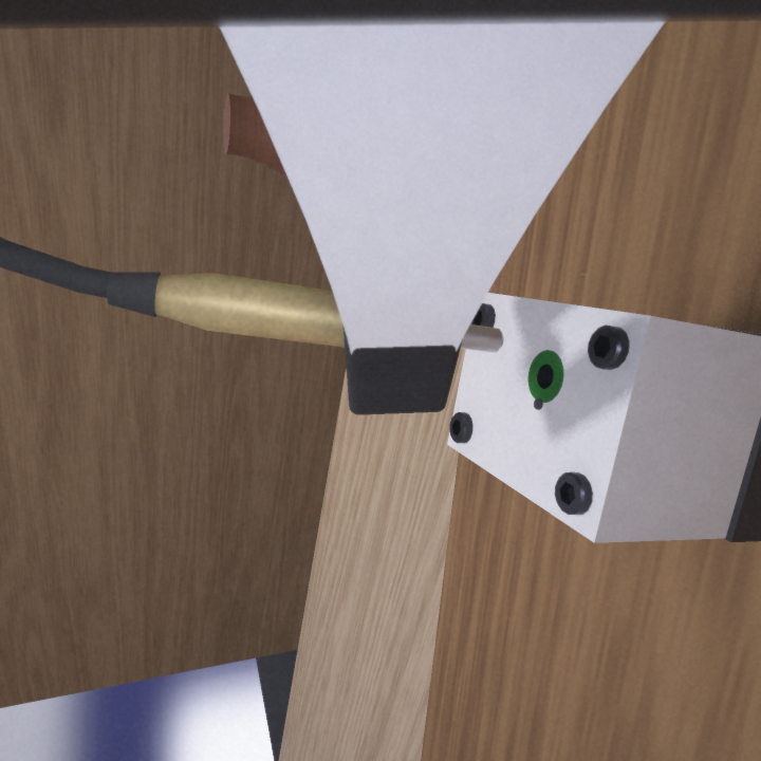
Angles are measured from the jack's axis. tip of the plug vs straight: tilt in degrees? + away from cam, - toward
-7°

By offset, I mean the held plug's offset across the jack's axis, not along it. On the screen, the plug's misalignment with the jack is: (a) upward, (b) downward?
(a) upward
